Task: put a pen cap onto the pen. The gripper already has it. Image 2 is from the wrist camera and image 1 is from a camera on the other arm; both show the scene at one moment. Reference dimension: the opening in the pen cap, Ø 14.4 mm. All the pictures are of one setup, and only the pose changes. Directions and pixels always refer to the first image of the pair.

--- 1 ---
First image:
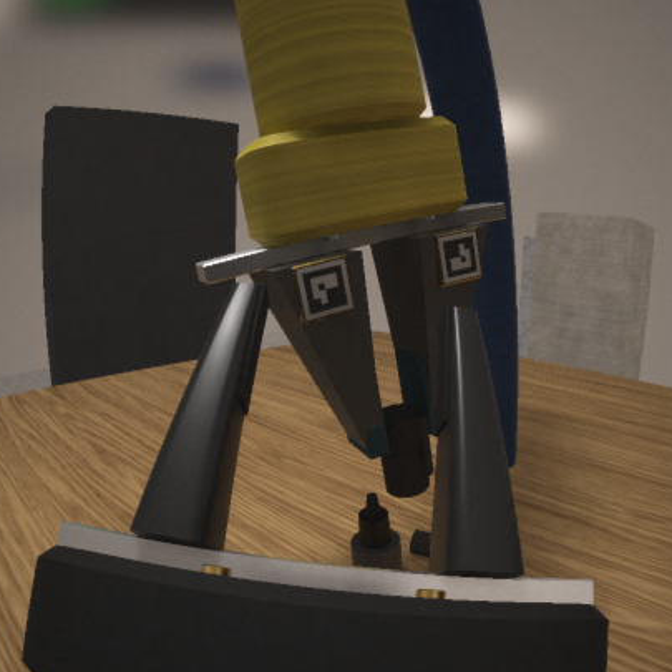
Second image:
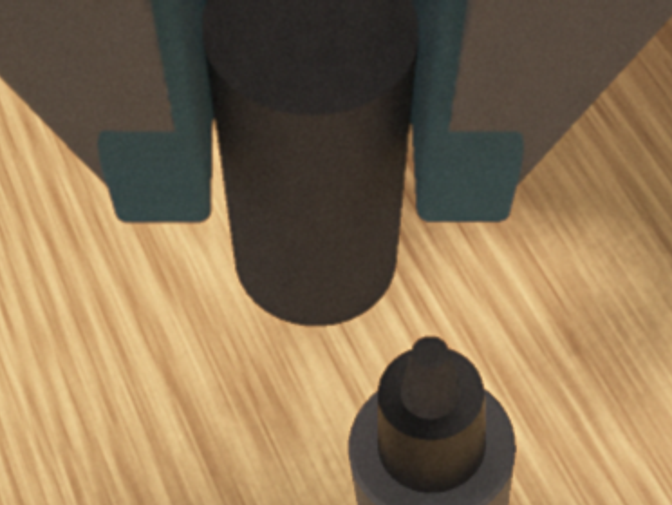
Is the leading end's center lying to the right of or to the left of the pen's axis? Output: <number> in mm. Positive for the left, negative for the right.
-14
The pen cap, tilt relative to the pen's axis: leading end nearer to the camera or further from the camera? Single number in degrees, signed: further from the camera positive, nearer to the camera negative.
1
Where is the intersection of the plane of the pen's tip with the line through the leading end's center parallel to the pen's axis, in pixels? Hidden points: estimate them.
[408, 497]
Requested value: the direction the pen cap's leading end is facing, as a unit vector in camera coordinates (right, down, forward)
[0.17, 0.91, 0.37]

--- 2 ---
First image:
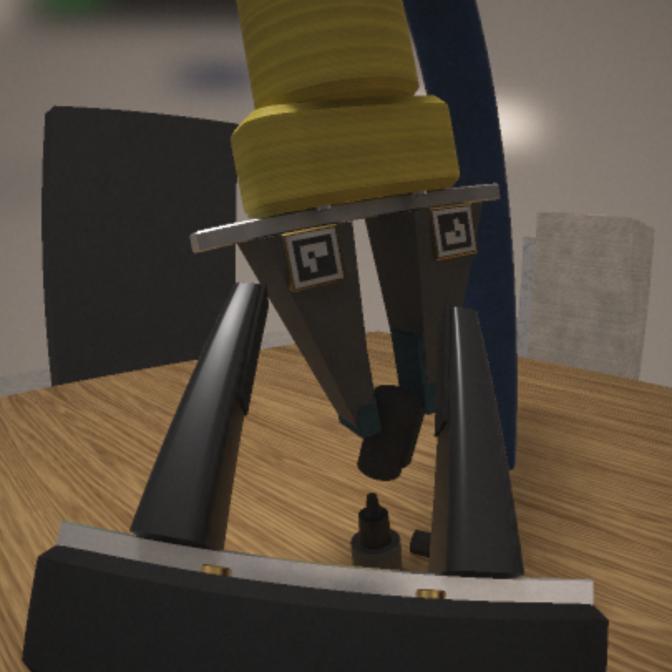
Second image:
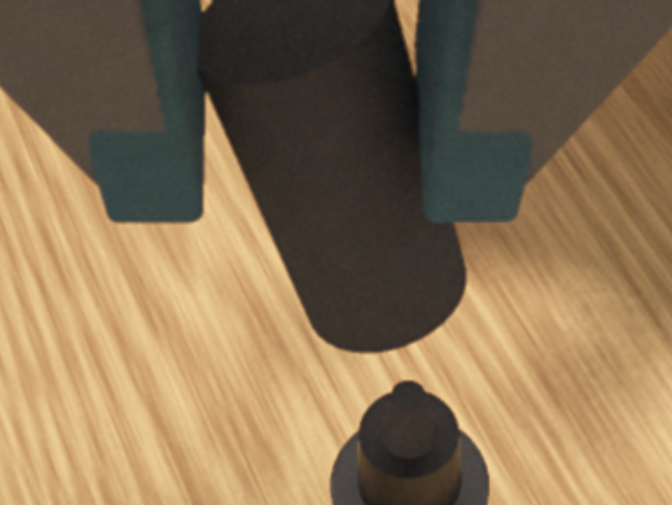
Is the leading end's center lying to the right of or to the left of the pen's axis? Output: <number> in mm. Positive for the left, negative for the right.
-4
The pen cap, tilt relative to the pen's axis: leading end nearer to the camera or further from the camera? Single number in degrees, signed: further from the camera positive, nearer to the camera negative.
4
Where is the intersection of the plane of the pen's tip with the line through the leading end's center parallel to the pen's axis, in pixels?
[381, 498]
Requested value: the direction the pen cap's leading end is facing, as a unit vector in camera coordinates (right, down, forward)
[-0.20, 0.89, 0.41]

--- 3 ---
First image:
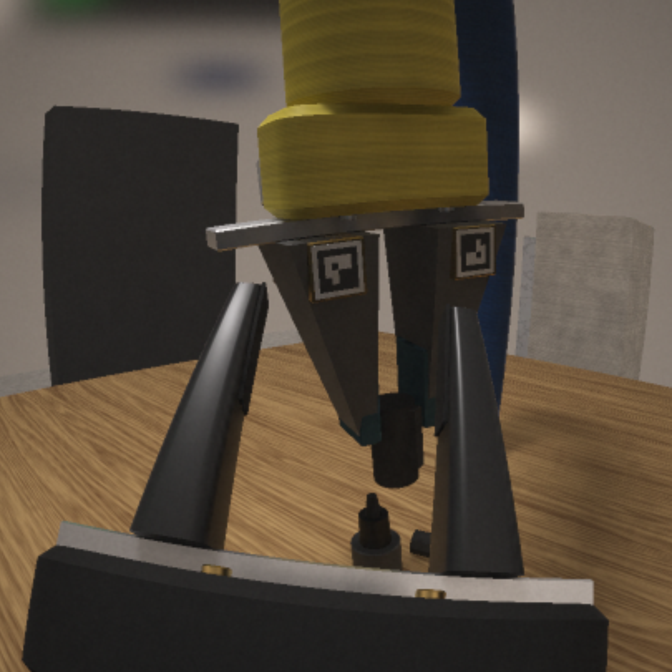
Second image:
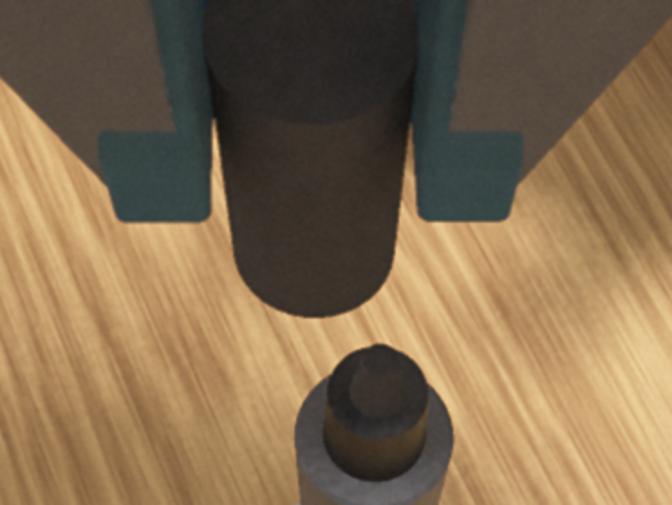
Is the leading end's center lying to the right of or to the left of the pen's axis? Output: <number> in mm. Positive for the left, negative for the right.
-10
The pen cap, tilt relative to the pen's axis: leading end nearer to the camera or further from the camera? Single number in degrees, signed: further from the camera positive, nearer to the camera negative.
0
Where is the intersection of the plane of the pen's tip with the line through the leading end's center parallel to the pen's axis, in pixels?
[397, 499]
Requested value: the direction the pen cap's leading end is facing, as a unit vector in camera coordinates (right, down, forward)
[0.09, 0.93, 0.36]

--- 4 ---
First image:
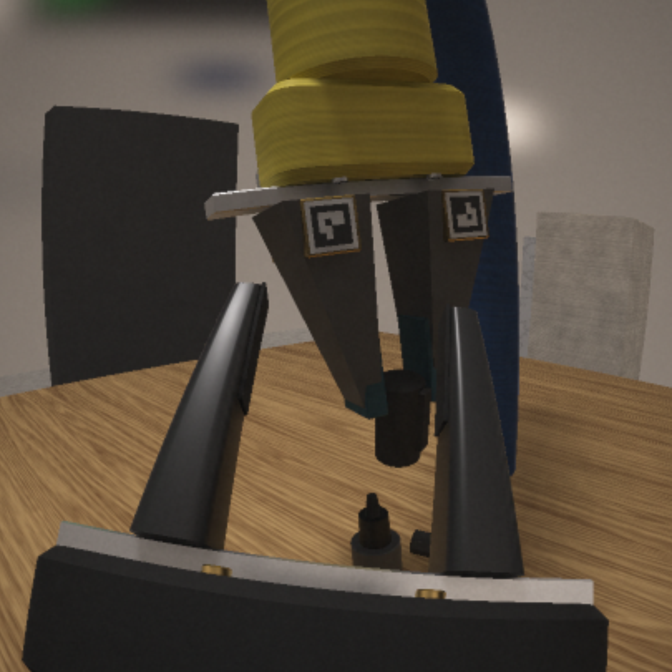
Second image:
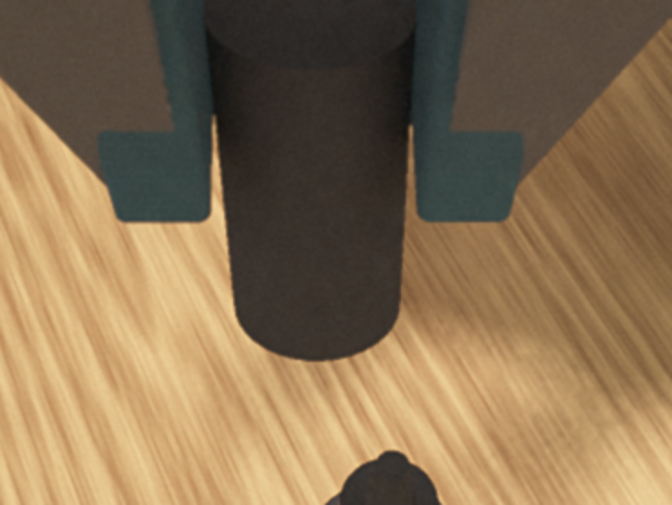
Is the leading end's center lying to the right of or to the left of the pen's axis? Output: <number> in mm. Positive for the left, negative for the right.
-11
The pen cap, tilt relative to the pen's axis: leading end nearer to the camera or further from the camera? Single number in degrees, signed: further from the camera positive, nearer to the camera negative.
9
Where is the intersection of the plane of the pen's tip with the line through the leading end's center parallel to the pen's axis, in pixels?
[400, 498]
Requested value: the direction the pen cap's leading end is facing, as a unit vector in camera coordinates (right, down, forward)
[0.00, 0.87, 0.50]

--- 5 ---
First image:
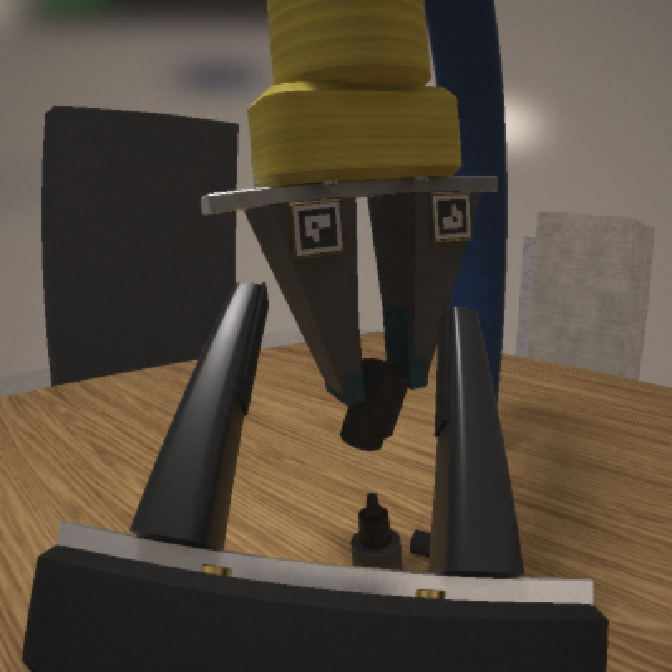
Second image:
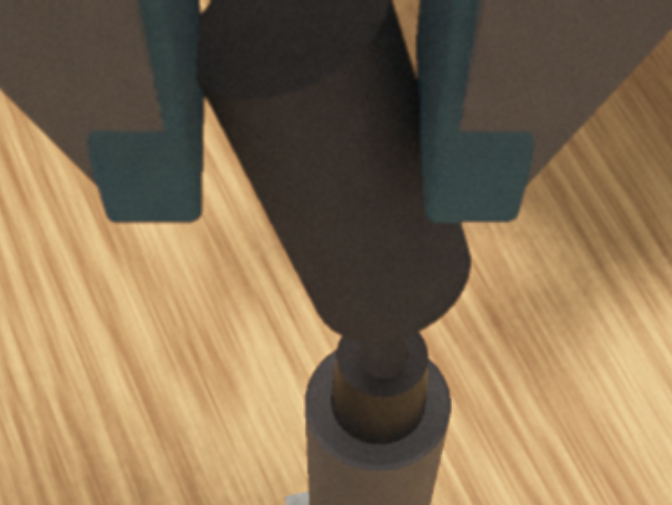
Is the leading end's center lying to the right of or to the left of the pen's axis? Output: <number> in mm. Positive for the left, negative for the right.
2
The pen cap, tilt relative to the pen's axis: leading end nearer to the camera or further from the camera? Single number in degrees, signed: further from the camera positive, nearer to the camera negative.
1
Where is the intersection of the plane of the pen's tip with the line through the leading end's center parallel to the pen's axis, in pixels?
[365, 486]
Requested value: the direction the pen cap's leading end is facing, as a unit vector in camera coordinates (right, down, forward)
[-0.27, 0.90, 0.34]
